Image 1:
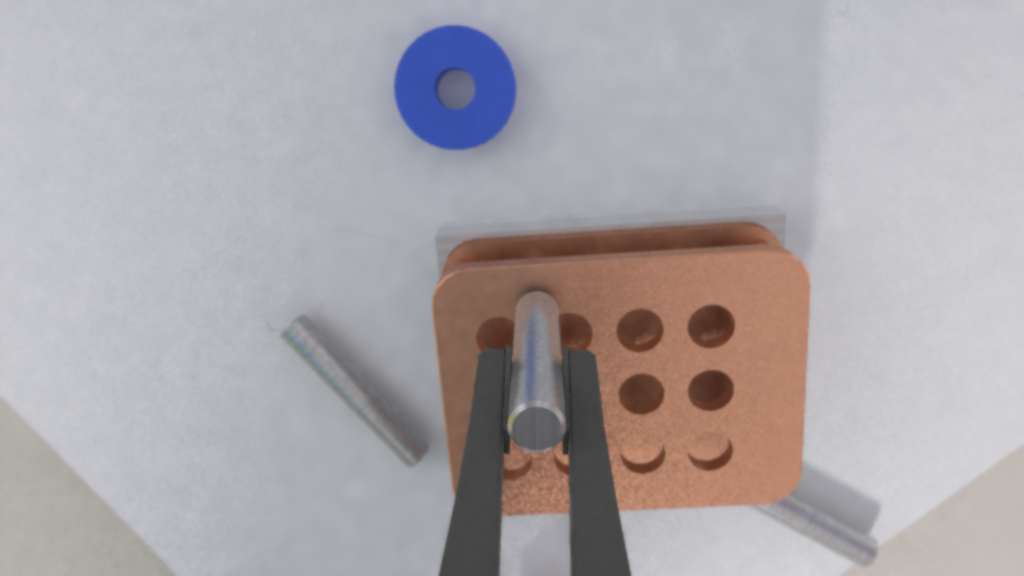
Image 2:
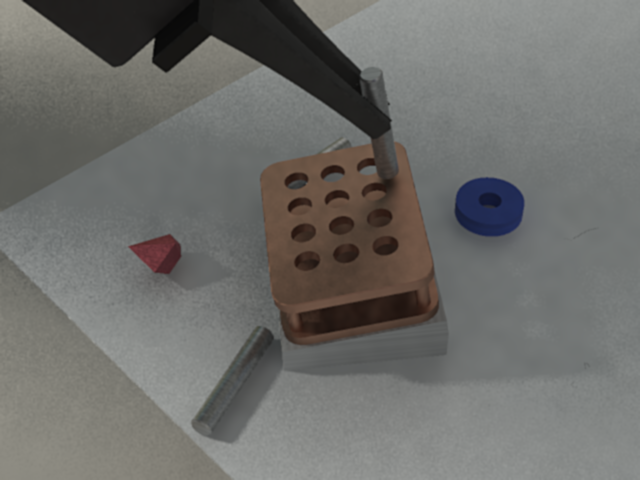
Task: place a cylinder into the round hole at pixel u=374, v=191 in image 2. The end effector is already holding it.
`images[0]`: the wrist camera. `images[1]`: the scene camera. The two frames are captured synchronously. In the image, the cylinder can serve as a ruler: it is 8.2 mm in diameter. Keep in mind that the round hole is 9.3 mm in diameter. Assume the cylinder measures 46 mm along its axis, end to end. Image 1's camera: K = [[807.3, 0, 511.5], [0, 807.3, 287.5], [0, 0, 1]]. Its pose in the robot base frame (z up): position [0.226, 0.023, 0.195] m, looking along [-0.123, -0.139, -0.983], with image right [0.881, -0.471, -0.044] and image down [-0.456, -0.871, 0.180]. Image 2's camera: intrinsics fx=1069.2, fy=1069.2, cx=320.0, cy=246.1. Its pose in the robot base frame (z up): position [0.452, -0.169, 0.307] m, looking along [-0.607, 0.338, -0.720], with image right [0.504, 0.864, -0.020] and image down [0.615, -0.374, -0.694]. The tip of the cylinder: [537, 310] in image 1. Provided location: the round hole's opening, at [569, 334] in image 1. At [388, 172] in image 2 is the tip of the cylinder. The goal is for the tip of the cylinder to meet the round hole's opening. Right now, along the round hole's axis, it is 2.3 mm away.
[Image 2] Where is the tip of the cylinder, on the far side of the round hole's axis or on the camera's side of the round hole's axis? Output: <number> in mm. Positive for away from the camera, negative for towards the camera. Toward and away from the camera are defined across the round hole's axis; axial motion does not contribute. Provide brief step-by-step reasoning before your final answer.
Image 2: tip at [388, 172], round hole at [374, 191]
Image 1: tip at [537, 310], round hole at [569, 334]
Let g be the gap along the axis, d the offset away from image 2's camera, and s the offset to the right in image 2
s ≈ 6.2 mm
In image 2 it looks 5.9 mm out along the axis: 0.72 g + 0.69 d - 0.01 s = 5.9
In image 1 it looks -5.8 mm across the axis (right is positive): -1.0 d + 0.06 s = -5.8
Solving: g = 2.4 mm, d = 6.2 mm
Answer: 6.2

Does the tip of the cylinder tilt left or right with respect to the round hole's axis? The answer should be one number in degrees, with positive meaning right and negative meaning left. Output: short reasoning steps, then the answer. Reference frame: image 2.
Tip at [388, 172]
30 mm back along its center line: [377, 110]
If it were straight, that would be at [377, 110]
The difference has a component of 0.4 px left
At about 2.88 px/mm, that's 0.4 / 2.88 = 0.1 mm
Its back end leans asin(0.1 / 30) = 0° that way
Answer: 0

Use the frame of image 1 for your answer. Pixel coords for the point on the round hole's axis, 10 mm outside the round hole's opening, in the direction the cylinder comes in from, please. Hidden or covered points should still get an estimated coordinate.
[571, 355]

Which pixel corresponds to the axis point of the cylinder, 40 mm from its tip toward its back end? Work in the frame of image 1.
[536, 407]

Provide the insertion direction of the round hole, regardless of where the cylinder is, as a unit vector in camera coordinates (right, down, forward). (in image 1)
[0.03, -0.33, 0.95]

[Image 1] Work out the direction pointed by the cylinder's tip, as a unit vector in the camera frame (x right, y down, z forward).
[0.03, -0.33, 0.94]

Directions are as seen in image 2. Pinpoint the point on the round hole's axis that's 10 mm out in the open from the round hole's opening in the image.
[370, 171]

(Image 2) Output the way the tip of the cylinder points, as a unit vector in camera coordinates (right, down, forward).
[0.17, 0.67, 0.72]

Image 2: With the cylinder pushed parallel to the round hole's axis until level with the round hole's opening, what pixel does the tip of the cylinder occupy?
[388, 177]

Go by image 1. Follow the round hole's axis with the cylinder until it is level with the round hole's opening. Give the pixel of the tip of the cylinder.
[537, 306]

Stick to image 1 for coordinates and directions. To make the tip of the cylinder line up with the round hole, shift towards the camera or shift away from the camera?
Away

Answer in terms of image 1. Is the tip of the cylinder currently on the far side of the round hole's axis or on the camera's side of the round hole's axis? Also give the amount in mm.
Camera's side, 6.3 mm
